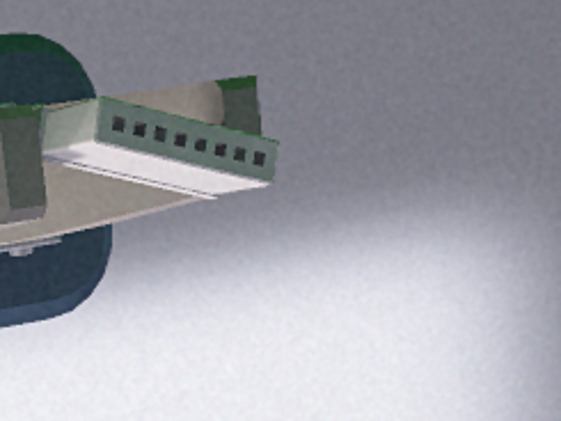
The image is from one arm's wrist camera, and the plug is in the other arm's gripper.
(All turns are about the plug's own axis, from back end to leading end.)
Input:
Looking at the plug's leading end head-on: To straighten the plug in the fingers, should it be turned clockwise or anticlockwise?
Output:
anticlockwise
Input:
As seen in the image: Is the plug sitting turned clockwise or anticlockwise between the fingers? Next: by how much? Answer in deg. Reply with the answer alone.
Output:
18° clockwise
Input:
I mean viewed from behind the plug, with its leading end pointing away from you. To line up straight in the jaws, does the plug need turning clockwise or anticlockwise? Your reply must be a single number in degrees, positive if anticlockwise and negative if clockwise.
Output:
-18
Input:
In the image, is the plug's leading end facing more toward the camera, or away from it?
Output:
toward
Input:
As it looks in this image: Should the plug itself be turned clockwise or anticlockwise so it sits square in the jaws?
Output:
anticlockwise
